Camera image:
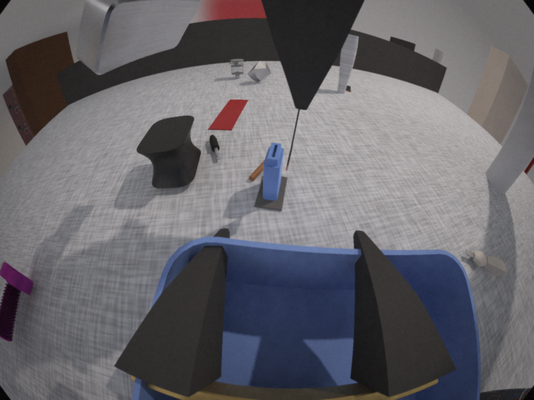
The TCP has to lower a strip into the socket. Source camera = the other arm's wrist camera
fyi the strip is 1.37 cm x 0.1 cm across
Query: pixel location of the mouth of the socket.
[274, 150]
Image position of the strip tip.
[288, 163]
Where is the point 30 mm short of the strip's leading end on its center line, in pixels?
[296, 121]
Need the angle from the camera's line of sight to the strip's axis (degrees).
51 degrees
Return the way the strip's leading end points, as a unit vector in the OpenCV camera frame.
[-0.09, 0.63, 0.77]
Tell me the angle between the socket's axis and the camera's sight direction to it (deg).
55 degrees
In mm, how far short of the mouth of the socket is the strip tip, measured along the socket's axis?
1 mm
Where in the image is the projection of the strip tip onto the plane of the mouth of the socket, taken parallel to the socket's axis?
[288, 164]
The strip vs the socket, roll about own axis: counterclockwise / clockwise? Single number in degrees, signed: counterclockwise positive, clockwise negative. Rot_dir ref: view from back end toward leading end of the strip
-3
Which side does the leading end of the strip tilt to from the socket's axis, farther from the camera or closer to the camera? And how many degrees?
farther, 1 degree
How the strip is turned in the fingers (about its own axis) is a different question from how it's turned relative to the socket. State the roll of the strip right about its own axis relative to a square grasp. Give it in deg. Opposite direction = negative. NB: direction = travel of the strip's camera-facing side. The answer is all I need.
0
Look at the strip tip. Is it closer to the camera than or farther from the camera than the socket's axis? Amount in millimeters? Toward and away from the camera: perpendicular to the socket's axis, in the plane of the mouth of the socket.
closer, 14 mm
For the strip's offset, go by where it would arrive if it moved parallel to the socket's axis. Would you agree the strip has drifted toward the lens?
Yes
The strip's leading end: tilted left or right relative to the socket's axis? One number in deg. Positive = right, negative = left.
-4
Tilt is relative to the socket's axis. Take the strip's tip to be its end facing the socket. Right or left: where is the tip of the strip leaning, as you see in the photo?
left
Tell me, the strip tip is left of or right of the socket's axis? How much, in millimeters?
right, 10 mm
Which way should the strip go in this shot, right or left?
It should go left.
